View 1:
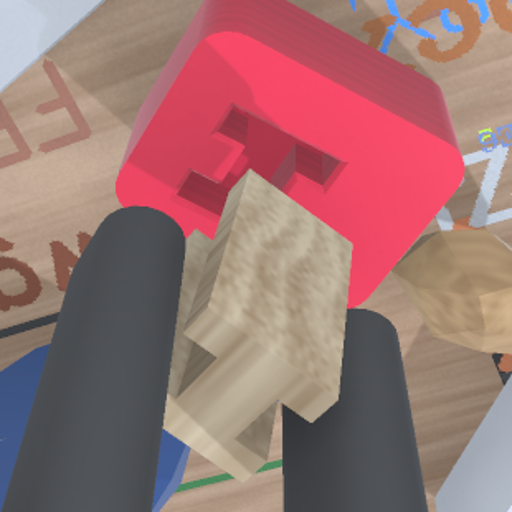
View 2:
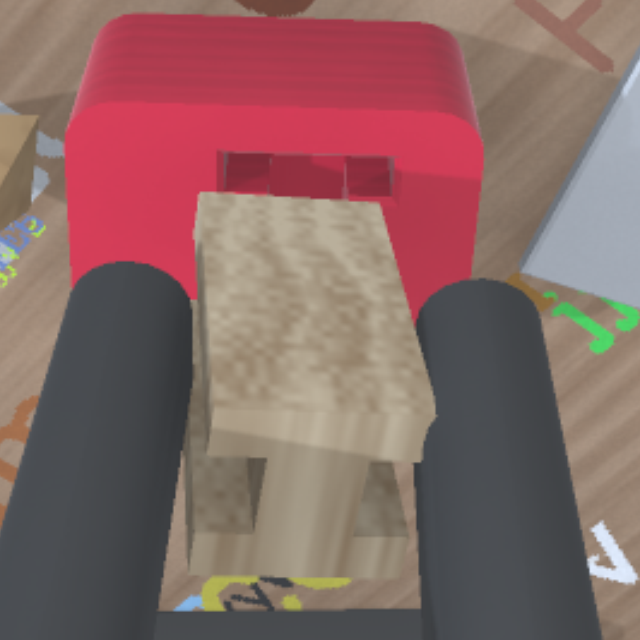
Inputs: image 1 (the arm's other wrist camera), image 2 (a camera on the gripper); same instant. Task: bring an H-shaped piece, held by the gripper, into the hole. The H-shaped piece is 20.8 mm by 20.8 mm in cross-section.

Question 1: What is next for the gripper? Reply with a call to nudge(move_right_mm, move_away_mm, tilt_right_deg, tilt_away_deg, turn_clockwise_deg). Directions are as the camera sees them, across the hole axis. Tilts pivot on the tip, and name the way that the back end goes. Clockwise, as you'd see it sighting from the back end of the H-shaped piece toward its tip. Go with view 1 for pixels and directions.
nudge(-1.7, -4.3, 6, 2, -7)
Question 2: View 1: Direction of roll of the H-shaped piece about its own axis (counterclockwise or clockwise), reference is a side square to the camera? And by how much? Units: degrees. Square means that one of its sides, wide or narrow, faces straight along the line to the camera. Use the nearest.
25° clockwise
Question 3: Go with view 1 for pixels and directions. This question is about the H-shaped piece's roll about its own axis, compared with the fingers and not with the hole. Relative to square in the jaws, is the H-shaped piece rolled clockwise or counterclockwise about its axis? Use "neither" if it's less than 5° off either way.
Clockwise
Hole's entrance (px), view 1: (257, 181)
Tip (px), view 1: (263, 246)
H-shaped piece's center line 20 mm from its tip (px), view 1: (243, 327)
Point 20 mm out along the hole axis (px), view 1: (251, 253)
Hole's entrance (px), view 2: (306, 228)
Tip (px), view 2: (277, 270)
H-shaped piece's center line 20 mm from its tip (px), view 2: (295, 391)
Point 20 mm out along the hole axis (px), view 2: (306, 336)
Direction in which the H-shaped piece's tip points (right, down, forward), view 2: [-0.11, -0.42, 0.90]
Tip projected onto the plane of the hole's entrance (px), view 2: (279, 208)
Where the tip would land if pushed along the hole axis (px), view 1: (265, 202)
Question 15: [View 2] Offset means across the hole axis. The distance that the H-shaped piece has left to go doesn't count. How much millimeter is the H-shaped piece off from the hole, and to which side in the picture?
3.4 mm to the left
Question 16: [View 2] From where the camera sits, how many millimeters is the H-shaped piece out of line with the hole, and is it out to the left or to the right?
3.4 mm, to the left
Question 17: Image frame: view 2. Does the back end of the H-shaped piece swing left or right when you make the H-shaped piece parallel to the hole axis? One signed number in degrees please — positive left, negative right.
+6
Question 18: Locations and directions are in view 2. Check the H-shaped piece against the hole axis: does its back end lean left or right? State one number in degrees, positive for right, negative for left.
+6
